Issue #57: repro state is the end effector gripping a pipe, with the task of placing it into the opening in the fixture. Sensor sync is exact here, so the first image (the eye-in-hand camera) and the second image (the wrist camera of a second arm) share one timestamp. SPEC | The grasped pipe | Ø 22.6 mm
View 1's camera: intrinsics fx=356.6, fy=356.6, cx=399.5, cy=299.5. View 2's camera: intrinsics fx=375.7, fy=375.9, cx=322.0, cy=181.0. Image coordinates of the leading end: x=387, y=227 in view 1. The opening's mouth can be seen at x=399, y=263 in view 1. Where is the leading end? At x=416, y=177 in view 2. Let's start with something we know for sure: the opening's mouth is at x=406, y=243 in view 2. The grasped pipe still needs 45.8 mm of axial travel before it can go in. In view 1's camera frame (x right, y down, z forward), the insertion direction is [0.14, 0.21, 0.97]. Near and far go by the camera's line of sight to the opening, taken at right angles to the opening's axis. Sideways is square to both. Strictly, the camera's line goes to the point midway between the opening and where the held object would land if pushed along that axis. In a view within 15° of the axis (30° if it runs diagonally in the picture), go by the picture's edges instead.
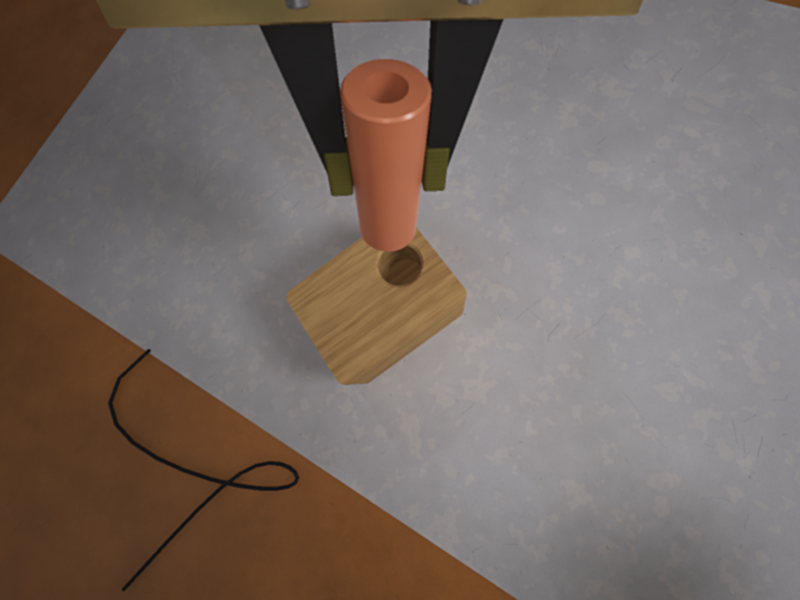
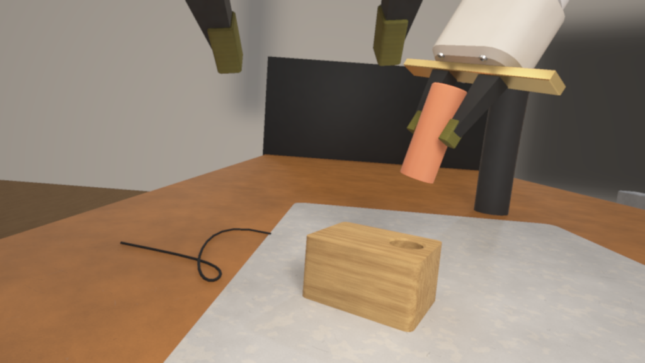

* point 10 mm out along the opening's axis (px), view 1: x=396, y=257
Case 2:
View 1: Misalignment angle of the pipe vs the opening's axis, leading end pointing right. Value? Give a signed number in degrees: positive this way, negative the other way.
-13
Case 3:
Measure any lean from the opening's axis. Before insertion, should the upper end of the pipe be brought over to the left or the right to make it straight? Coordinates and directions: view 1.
left
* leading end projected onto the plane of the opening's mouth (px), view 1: x=403, y=262
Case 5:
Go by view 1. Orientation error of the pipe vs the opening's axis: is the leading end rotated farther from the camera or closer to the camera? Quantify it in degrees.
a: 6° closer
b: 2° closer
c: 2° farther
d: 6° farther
a
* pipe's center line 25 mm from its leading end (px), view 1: x=387, y=184
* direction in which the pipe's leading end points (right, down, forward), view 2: [-0.30, 0.93, 0.20]
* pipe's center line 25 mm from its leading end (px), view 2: x=430, y=141
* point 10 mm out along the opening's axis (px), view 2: x=408, y=229
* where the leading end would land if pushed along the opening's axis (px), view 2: x=409, y=244
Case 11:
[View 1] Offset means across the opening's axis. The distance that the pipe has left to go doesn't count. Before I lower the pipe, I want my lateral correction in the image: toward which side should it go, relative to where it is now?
The left.
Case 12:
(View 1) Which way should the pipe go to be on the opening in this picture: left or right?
left
